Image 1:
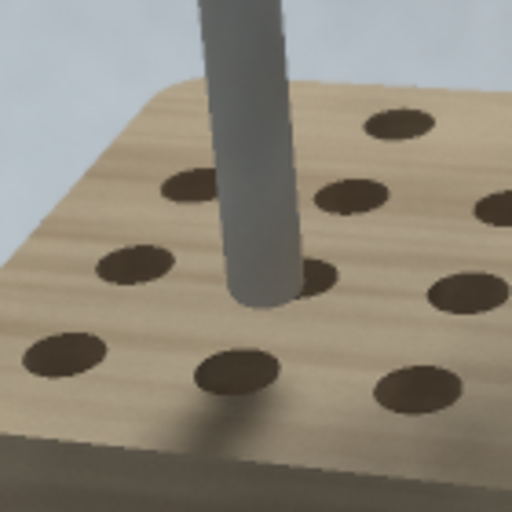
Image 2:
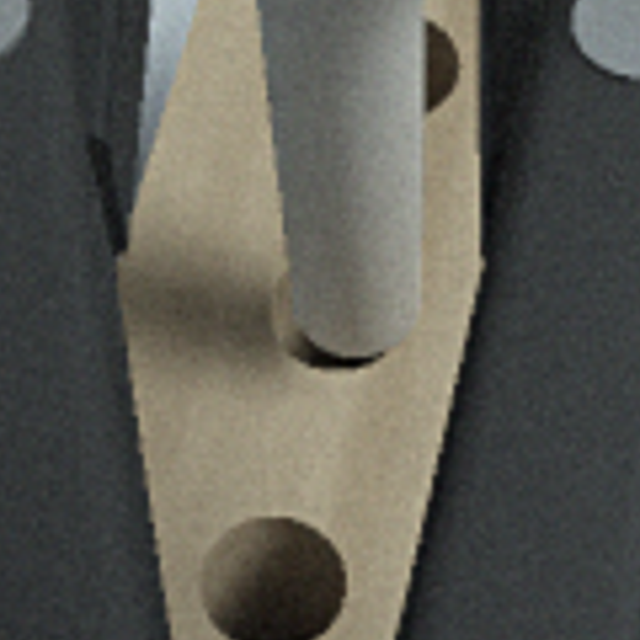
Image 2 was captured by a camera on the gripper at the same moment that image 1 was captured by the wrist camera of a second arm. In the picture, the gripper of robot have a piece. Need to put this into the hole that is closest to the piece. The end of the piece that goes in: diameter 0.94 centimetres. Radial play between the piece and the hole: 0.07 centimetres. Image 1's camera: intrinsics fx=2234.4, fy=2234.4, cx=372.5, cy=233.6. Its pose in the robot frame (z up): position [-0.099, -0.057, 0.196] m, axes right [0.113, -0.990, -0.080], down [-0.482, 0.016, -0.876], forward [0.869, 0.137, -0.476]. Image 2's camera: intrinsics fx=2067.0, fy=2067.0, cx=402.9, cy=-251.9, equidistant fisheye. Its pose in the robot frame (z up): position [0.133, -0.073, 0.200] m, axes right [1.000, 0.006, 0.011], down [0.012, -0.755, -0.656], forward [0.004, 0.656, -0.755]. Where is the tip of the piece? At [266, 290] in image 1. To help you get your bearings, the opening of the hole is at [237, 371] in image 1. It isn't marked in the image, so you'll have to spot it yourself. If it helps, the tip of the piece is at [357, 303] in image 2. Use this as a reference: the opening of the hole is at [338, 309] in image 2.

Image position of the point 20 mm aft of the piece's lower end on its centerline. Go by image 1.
[252, 143]

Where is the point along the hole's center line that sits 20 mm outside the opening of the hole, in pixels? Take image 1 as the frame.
[218, 228]

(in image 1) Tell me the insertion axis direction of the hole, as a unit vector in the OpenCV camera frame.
[0.08, 0.88, 0.48]

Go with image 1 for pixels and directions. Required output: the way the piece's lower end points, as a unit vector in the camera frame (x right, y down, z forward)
[0.06, 0.87, 0.49]

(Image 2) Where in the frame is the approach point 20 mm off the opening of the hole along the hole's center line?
[334, 187]

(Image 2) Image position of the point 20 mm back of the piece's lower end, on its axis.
[350, 177]

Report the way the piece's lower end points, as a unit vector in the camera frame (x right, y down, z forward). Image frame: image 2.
[0.00, 0.64, 0.77]

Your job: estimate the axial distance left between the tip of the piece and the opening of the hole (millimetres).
10.5

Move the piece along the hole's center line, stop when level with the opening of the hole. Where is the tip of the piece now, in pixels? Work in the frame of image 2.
[358, 361]

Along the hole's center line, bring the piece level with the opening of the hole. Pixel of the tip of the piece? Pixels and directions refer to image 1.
[275, 364]

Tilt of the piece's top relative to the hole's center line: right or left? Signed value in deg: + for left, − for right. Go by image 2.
+0.9

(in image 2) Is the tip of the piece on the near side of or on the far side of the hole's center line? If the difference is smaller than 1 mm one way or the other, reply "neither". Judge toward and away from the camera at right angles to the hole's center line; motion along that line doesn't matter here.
near side
